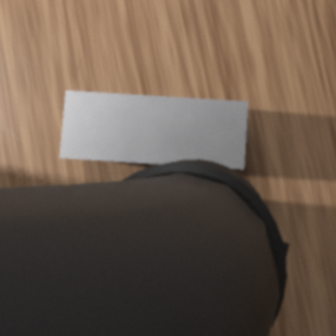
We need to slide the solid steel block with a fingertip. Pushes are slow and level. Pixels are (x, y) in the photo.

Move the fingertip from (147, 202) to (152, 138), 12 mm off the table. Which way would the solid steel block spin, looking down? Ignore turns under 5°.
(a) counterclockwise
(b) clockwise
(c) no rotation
b
